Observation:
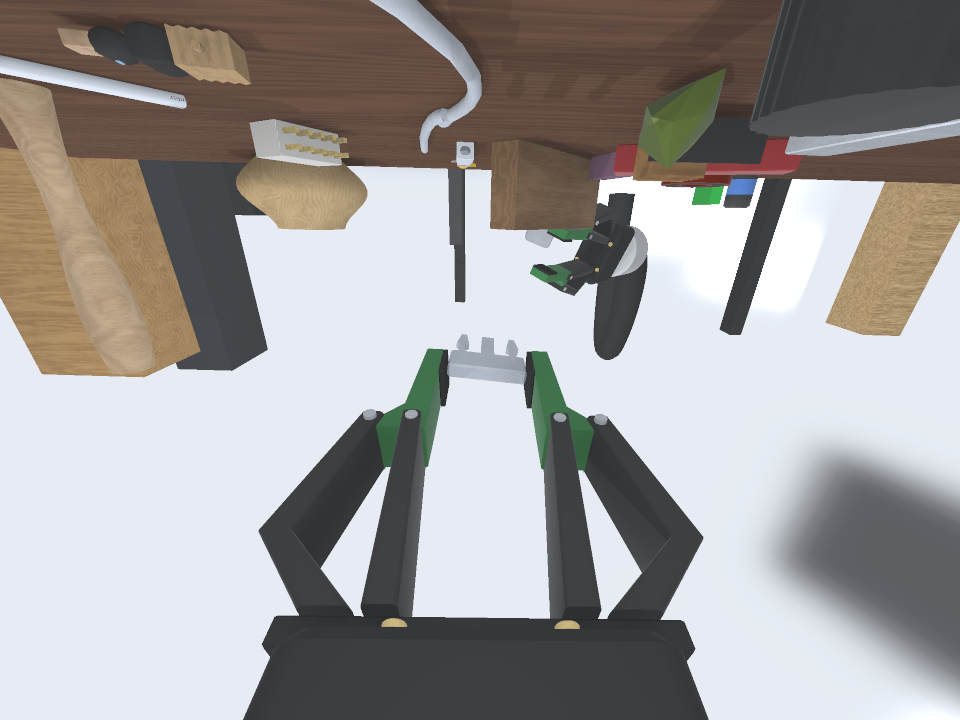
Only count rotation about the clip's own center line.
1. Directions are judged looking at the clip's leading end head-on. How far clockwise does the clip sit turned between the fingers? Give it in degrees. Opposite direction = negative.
-6
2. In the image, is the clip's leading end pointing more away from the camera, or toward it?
away
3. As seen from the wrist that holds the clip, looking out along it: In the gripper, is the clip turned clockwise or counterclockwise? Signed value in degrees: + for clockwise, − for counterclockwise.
6
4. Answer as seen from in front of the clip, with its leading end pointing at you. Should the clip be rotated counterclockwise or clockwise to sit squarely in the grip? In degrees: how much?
clockwise, 6°
